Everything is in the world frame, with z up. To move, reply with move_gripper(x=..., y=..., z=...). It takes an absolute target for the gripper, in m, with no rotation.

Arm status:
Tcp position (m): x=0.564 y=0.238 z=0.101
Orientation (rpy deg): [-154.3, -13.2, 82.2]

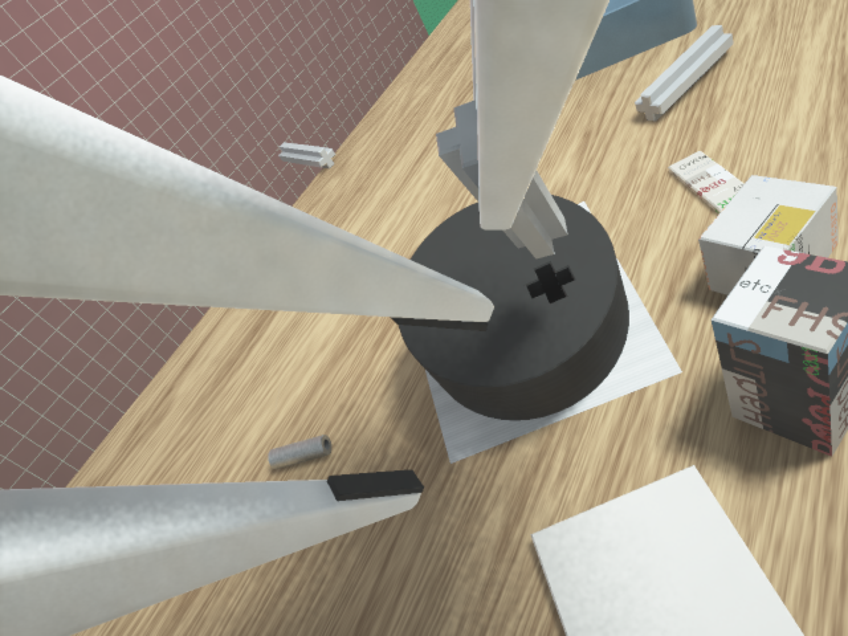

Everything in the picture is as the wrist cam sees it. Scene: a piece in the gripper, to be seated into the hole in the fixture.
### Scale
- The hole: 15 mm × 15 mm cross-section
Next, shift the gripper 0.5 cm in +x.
move_gripper(x=0.569, y=0.238, z=0.101)
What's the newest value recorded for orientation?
[-154.3, -13.2, 82.2]
